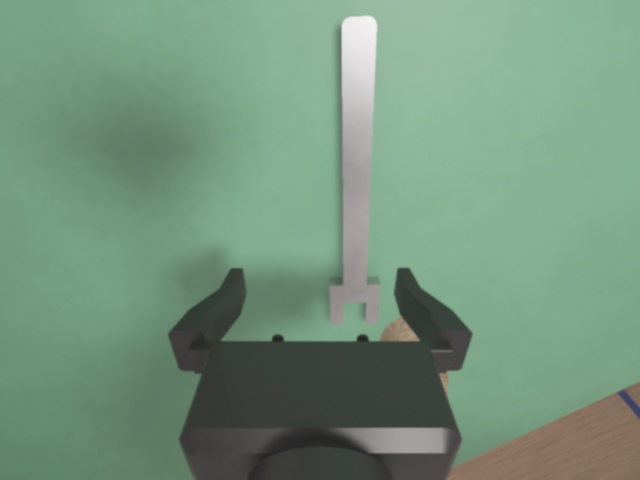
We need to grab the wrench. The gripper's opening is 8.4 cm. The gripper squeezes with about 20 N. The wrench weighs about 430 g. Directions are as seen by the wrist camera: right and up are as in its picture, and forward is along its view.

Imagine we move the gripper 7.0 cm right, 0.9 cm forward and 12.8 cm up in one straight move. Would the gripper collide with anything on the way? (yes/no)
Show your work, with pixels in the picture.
Path of the gripper's tip: (320, 281) to (439, 62)
Height above the table: 7.9 cm to 0.6 cm
After 13.6 cm, a finger hits the wrench at (360, 60).
Answer: yes

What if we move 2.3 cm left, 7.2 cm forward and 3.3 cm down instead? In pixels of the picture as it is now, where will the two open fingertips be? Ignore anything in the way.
(235, 312) and (344, 312)
